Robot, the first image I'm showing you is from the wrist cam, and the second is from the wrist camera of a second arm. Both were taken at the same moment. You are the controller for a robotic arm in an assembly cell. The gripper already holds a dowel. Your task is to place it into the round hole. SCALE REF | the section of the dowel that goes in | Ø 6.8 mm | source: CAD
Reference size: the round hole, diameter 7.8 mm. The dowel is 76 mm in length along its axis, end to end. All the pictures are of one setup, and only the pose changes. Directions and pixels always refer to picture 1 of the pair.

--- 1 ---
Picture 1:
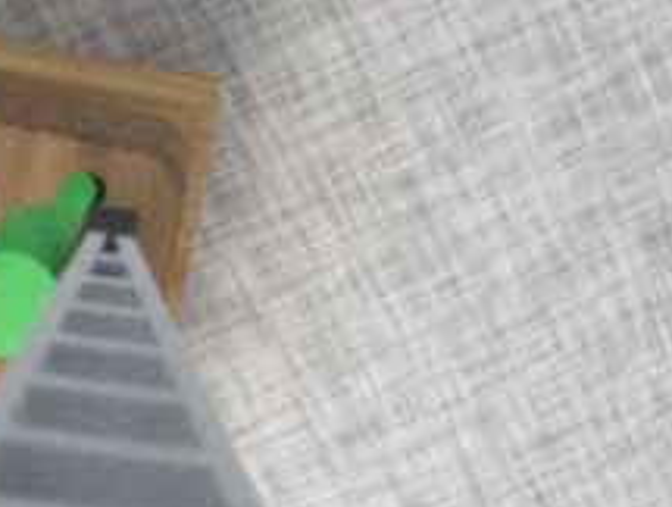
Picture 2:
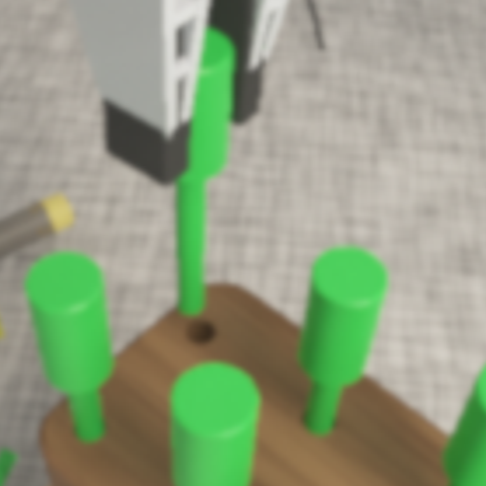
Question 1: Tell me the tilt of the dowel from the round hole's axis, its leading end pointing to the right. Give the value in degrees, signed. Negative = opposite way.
0
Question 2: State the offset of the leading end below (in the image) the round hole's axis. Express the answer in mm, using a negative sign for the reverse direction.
-3
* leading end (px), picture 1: (78, 187)
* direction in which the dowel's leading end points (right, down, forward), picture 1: [0.06, -0.17, 0.98]
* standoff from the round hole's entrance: 10 mm

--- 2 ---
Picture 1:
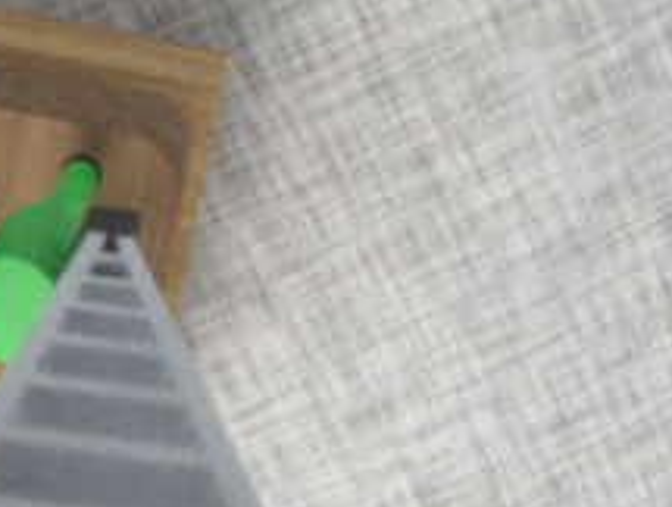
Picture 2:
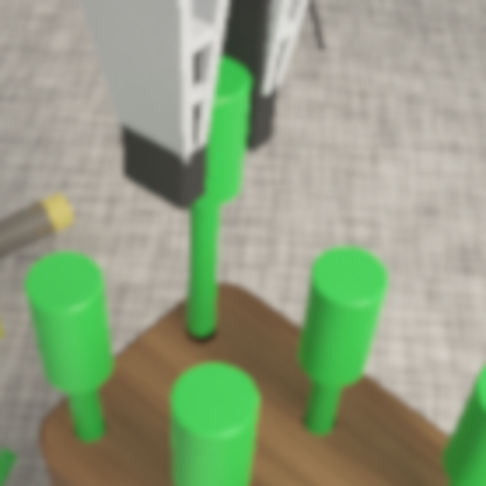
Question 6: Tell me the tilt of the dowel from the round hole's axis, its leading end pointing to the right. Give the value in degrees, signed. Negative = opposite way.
-1
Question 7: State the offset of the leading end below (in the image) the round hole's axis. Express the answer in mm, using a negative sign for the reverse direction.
0
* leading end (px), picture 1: (79, 177)
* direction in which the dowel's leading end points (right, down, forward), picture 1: [0.06, -0.20, 0.98]
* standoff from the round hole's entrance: 3 mm

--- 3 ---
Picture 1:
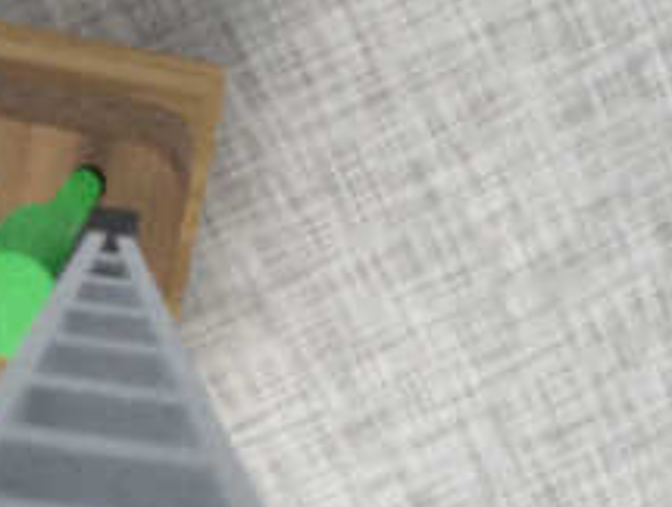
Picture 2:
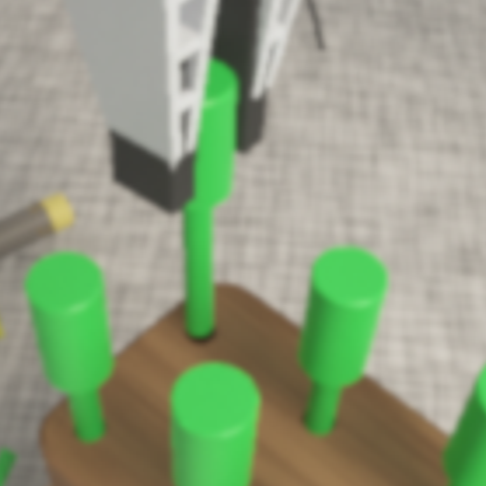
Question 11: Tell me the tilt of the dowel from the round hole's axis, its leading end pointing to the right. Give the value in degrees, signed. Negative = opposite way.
0
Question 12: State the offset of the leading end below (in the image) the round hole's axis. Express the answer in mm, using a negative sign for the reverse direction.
0
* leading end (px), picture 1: (82, 187)
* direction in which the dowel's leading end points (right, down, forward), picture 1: [0.07, -0.17, 0.98]
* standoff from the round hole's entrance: 3 mm

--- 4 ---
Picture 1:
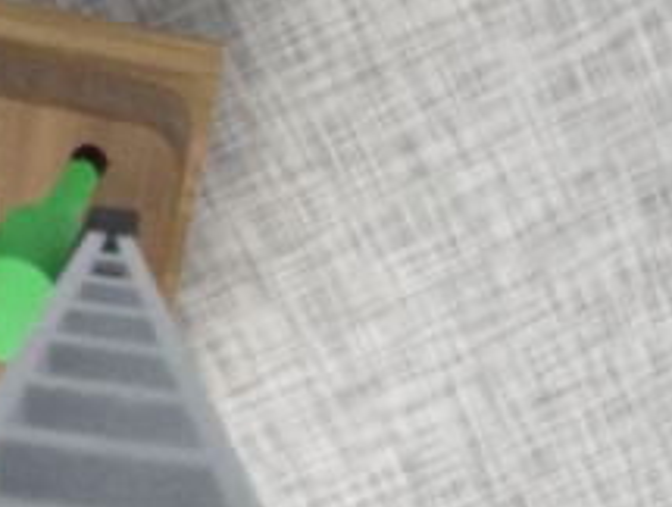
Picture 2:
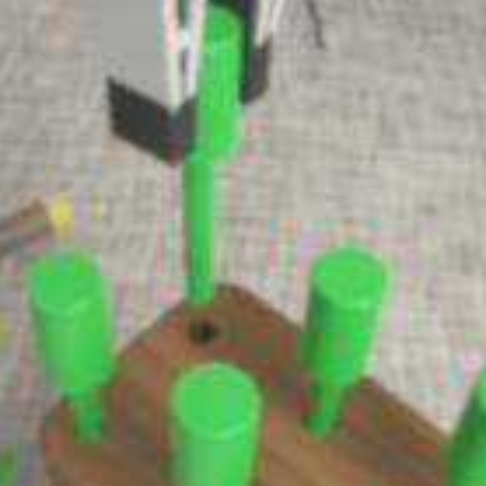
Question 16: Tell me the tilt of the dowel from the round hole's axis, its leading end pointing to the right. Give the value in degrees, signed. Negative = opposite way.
0
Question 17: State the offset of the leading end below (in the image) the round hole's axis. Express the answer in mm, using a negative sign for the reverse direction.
0
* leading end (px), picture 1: (79, 177)
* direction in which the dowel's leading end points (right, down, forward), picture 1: [0.06, -0.20, 0.98]
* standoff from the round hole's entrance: 15 mm
